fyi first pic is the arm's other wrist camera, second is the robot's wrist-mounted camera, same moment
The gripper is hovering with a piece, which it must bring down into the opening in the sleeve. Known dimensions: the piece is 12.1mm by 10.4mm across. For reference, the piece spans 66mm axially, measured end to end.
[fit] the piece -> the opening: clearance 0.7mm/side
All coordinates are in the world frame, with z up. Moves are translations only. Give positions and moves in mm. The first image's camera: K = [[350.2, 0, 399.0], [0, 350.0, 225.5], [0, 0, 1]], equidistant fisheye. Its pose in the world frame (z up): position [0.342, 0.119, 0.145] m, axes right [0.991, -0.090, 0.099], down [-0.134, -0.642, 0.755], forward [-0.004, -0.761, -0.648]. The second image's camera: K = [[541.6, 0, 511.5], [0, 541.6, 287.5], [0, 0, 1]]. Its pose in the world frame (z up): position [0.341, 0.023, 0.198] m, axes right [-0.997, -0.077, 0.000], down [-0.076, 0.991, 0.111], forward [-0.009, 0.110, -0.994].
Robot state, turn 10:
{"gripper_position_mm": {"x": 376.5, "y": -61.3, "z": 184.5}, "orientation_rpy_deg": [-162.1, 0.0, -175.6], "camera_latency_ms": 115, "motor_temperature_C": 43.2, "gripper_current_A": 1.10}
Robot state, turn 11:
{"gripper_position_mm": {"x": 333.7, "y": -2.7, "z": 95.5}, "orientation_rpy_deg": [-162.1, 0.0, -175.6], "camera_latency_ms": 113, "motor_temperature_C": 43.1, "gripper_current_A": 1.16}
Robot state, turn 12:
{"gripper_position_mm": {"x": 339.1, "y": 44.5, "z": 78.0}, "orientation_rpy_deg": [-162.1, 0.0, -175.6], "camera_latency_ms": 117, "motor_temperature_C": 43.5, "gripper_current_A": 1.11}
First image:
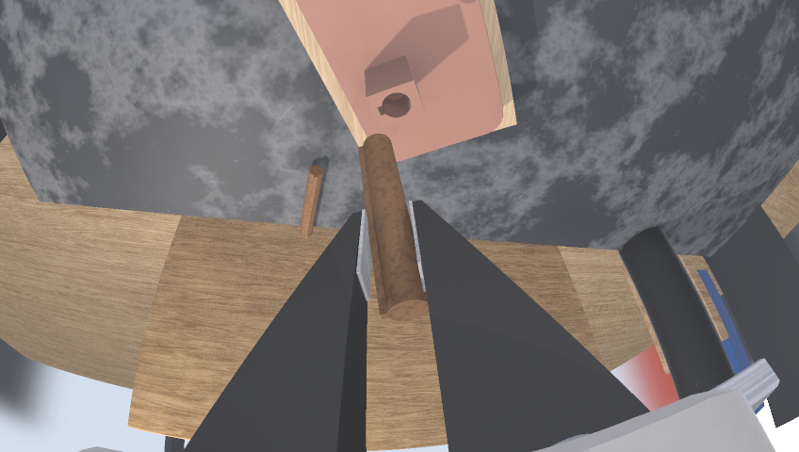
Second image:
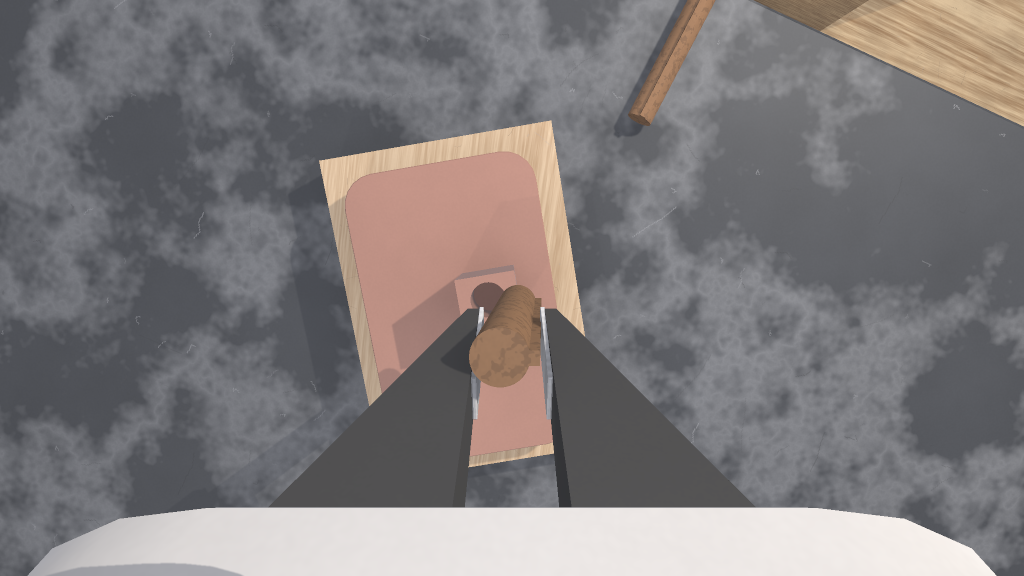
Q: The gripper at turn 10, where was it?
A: {"x": 376.5, "y": -61.3, "z": 184.5}
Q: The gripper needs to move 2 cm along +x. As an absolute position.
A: {"x": 359.1, "y": 44.5, "z": 78.0}
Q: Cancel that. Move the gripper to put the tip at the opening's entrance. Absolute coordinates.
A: {"x": 348.4, "y": 47.4, "z": 56.0}
